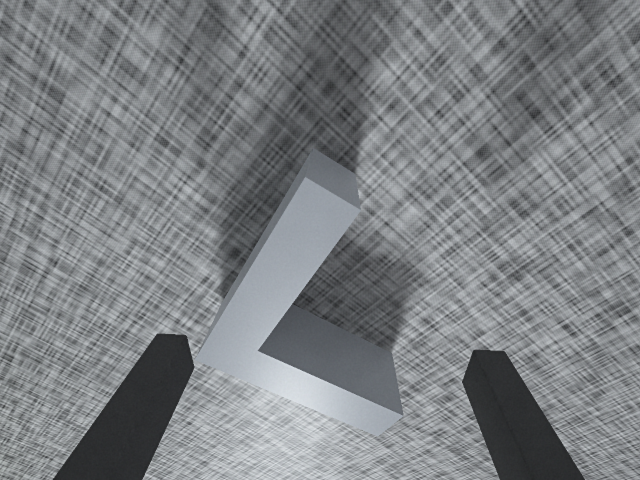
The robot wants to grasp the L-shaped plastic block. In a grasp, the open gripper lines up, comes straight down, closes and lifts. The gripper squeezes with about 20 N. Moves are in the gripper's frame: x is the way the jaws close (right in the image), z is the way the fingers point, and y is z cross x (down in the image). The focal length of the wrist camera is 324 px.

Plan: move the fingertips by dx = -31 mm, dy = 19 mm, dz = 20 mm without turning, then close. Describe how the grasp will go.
It's held firmly, and lifts cleanly.

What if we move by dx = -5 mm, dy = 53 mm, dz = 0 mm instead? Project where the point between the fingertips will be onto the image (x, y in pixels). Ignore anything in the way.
(310, 453)

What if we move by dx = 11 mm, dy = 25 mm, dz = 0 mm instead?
(355, 411)
